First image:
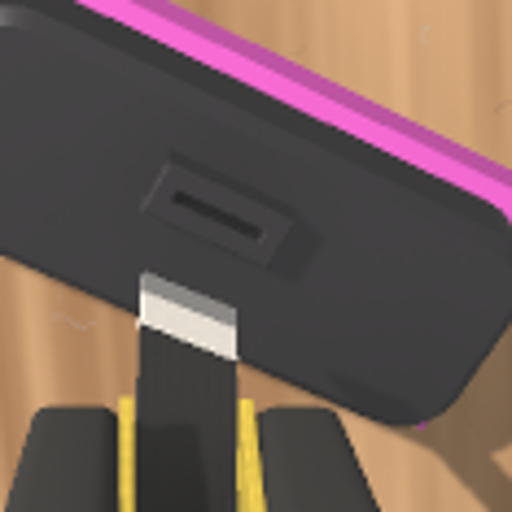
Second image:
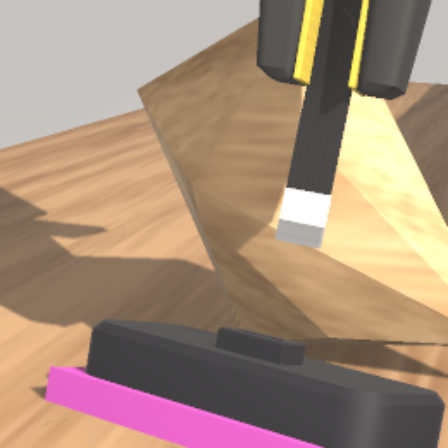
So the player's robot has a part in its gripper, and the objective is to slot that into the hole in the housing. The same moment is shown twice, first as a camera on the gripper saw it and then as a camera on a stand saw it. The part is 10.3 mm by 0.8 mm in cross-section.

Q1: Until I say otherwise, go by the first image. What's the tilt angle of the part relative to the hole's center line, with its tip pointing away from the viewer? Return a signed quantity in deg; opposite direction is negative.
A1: -1.5
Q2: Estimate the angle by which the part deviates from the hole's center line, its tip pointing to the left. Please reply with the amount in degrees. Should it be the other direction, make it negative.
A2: -1.4
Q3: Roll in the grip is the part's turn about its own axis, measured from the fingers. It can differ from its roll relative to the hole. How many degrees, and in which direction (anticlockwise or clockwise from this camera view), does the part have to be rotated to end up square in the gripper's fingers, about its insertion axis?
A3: 24.1°, anticlockwise
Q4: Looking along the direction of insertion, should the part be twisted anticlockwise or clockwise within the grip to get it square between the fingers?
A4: anticlockwise
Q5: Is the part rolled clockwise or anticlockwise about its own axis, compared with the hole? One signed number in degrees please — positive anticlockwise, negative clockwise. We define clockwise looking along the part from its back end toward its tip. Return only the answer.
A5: 2.5
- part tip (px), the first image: [188, 293]
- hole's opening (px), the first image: [218, 217]
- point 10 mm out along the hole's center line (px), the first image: [222, 258]
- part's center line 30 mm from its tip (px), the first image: [187, 462]
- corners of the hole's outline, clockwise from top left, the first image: [178, 191], [264, 232], [258, 242], [172, 202]
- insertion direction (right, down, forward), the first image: [0.00, -0.47, 0.88]
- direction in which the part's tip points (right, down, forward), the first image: [0.02, -0.49, 0.87]
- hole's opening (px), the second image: [261, 335]
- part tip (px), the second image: [297, 244]
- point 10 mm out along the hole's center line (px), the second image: [270, 283]
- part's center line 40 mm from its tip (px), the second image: [340, 31]
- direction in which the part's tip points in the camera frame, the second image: [-0.20, 0.98, 0.08]
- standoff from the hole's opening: 18.1 mm
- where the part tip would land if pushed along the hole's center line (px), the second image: [280, 339]
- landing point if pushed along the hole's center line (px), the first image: [184, 216]
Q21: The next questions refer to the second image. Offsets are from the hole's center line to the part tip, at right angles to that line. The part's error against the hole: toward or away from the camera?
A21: Toward
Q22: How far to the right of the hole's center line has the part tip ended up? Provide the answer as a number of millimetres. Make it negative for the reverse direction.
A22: 3.6
